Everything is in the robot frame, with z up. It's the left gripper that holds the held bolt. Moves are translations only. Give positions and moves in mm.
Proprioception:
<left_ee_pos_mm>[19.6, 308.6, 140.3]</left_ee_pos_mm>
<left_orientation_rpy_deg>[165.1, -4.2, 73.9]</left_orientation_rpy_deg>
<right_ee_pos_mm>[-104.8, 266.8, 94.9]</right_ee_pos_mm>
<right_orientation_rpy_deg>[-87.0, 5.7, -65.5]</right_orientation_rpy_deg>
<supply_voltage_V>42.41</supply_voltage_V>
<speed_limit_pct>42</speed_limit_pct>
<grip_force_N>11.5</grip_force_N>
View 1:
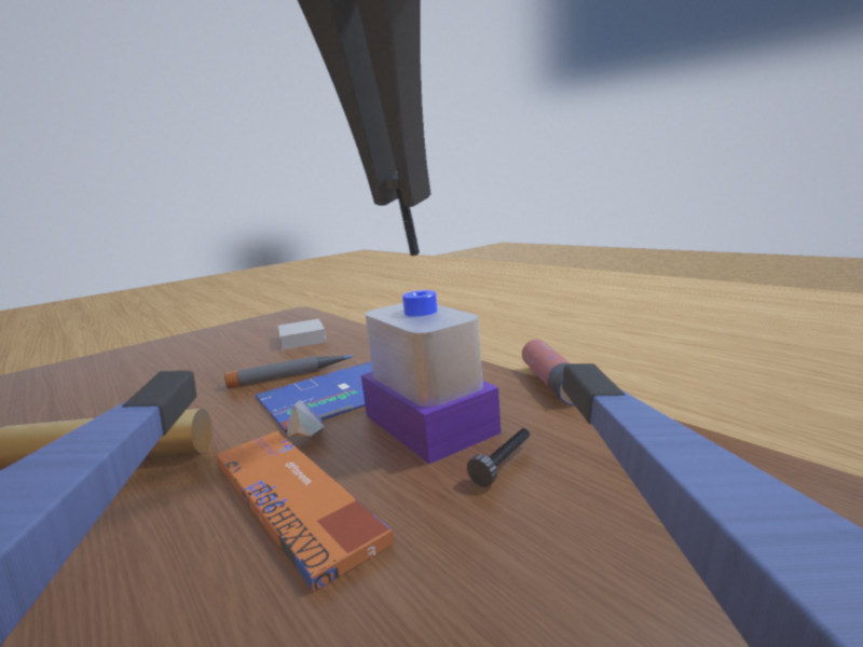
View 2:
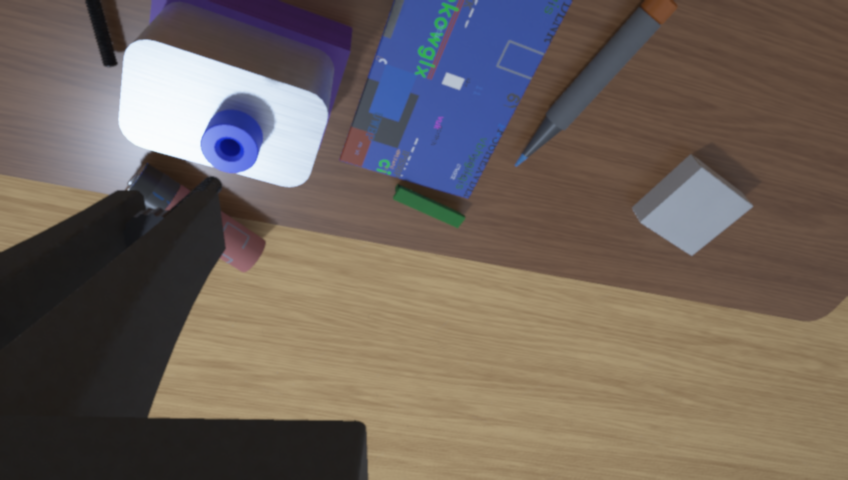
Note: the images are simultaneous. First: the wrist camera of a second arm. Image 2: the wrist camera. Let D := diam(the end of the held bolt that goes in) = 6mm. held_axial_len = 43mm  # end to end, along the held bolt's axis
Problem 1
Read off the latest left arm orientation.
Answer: [165.1, -4.2, 73.9]
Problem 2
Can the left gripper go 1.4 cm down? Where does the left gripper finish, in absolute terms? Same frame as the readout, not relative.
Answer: [19.6, 308.6, 126.3]
